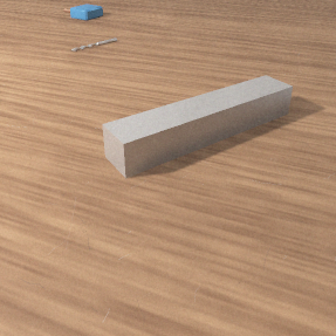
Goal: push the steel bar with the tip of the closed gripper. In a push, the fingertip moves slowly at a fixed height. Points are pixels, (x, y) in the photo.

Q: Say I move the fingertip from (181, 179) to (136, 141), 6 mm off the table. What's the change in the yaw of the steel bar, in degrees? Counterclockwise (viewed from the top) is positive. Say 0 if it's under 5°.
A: -20
